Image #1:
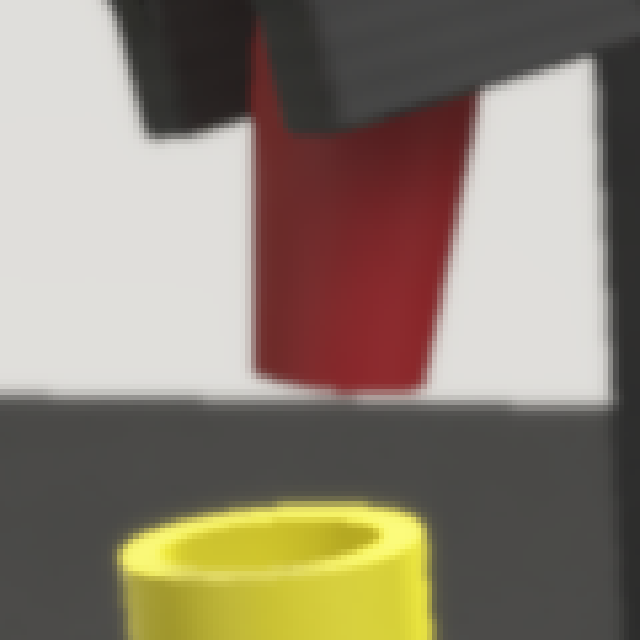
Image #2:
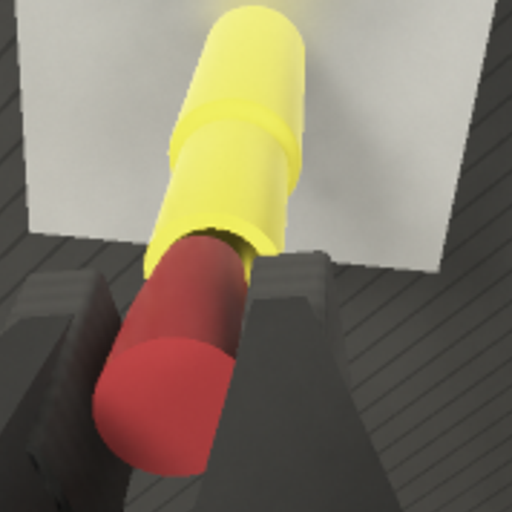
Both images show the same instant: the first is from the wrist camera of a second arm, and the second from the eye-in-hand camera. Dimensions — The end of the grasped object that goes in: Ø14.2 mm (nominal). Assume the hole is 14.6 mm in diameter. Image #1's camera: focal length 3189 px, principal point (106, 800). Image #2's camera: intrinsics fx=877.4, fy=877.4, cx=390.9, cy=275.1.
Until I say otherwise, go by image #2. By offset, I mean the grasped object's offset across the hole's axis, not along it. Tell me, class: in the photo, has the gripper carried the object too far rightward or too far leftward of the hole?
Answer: It has carried it too far leftward.

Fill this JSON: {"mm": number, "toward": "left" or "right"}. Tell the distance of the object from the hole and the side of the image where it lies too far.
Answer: {"mm": 1.5, "toward": "left"}
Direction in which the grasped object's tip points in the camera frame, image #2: [-0.13, -0.37, 0.92]
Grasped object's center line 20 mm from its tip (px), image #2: (187, 345)
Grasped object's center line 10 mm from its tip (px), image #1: (353, 220)
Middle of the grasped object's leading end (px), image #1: (338, 377)

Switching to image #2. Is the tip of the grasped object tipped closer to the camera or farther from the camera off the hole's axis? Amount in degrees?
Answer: 10° farther

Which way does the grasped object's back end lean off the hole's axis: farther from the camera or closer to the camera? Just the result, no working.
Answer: Closer

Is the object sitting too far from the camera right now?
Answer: No
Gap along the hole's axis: 10.0 mm
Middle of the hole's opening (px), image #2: (213, 272)
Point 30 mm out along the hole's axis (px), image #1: (230, 67)
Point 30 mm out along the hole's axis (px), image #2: (187, 409)
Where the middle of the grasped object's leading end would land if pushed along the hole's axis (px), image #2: (209, 239)

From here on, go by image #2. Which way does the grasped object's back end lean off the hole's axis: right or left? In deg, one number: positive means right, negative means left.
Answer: 1

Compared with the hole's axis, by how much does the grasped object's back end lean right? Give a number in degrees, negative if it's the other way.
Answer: 1
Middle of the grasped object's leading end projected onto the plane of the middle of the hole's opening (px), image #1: (350, 530)
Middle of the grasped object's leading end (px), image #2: (201, 277)
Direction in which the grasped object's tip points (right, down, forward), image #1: [-0.08, 0.95, 0.31]
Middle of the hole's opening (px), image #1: (270, 543)
